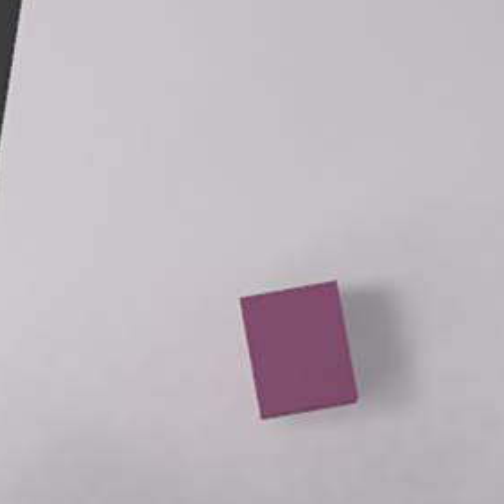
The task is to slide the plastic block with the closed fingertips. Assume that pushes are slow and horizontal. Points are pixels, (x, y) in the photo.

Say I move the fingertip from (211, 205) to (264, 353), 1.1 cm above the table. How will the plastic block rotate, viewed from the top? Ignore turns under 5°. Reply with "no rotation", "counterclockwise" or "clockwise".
counterclockwise
